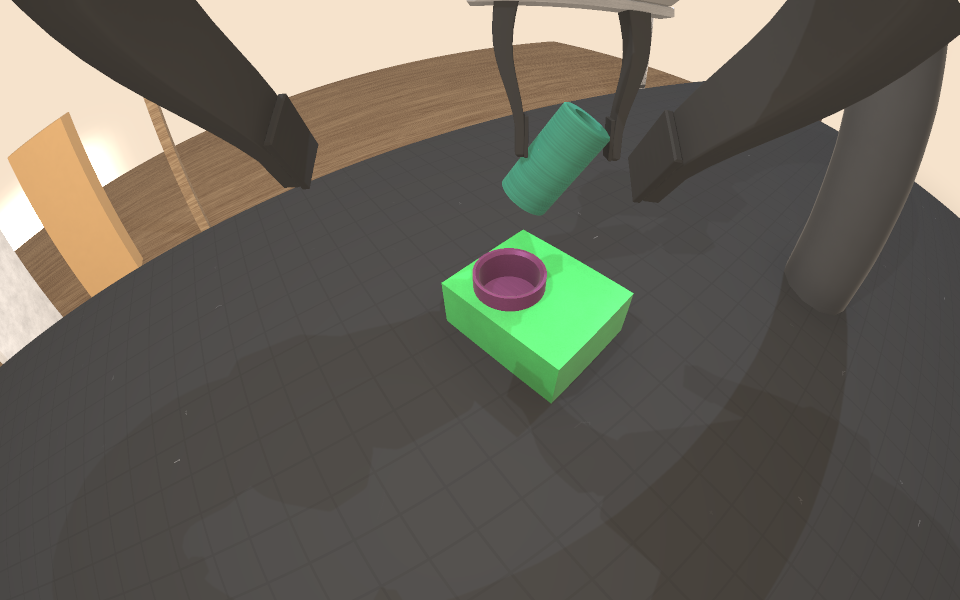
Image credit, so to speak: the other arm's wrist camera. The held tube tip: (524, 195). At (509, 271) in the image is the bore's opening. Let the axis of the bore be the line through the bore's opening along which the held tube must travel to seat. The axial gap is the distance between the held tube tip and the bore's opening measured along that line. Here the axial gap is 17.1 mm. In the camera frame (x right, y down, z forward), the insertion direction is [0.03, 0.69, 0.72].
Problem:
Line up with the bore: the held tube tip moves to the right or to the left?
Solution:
Left
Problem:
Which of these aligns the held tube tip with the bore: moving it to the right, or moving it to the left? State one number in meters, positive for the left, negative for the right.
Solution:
0.007
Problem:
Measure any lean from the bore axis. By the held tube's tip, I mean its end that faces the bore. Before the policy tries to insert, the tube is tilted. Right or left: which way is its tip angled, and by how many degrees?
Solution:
Left, 33 degrees
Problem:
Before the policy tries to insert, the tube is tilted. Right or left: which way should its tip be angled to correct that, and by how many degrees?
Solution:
Right, 33 degrees
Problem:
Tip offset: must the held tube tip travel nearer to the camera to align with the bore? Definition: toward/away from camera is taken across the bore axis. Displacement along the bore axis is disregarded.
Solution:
Yes
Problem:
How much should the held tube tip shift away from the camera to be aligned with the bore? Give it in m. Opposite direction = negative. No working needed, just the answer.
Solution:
-0.056
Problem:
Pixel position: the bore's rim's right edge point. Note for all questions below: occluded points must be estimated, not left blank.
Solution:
(540, 272)
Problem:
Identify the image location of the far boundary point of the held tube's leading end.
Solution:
(524, 183)
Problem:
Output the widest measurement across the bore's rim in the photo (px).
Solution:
62 px
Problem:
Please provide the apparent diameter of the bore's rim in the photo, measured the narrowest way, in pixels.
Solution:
42 px
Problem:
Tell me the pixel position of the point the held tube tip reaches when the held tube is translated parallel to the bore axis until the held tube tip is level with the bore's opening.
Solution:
(523, 217)
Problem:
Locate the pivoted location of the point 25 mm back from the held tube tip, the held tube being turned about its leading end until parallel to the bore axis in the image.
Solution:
(525, 162)
